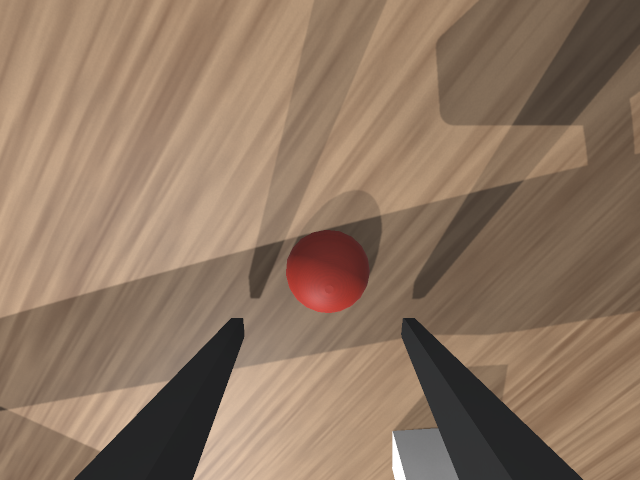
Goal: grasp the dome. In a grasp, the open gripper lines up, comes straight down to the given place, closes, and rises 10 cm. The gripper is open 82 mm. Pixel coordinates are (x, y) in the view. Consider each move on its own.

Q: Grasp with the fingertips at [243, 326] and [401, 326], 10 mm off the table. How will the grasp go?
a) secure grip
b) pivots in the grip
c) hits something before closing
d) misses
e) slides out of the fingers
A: d

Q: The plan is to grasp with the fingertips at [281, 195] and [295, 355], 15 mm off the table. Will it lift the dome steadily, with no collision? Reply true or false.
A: false

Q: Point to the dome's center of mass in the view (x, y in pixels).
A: [328, 276]
